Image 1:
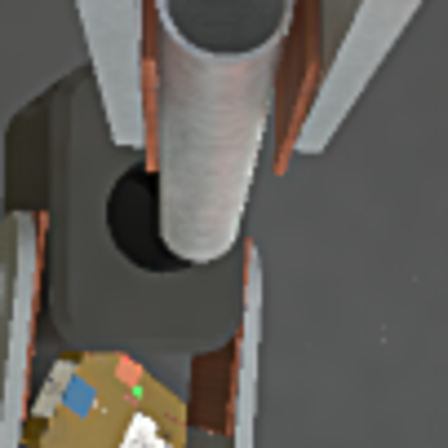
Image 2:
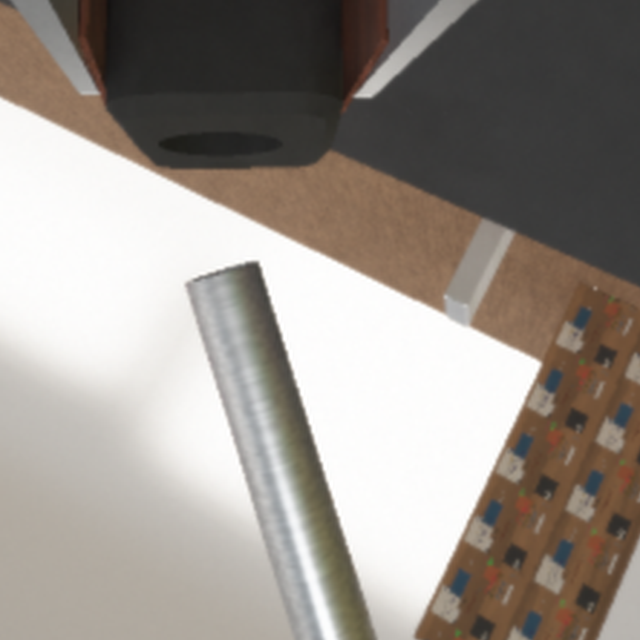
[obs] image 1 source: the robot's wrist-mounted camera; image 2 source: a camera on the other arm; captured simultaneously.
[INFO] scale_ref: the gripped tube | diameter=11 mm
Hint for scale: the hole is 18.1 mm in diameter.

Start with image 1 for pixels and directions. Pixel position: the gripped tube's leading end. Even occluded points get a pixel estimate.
(199, 223)
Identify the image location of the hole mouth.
(163, 215)
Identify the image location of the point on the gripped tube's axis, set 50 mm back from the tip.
(211, 125)
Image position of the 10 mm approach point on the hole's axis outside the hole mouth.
(182, 210)
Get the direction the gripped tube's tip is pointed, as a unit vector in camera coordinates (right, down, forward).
[-0.09, 0.15, 0.99]
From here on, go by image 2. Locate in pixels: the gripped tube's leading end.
(221, 271)
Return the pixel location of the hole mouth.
(221, 144)
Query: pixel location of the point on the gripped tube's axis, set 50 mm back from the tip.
(328, 616)
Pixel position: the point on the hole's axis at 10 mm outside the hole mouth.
(221, 213)
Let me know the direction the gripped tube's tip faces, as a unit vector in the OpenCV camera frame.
[-0.30, -0.95, 0.02]
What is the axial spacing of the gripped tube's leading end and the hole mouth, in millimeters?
18.5 mm
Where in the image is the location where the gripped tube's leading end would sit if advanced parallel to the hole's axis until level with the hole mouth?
(220, 141)
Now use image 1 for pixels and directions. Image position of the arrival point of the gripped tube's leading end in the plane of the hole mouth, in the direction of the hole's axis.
(162, 231)
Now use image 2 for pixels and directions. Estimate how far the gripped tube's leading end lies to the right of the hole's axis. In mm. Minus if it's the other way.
0.0
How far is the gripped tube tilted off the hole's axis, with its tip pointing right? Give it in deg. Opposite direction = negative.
-16.9
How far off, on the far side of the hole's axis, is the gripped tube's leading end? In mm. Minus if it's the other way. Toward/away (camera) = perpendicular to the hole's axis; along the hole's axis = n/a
-2.5
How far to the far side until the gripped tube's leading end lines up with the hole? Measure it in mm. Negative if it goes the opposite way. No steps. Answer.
2.5
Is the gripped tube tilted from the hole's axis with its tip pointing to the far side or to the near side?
near side
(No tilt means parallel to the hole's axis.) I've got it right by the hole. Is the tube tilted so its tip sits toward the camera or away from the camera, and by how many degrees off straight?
Tip toward the camera, 6.9°
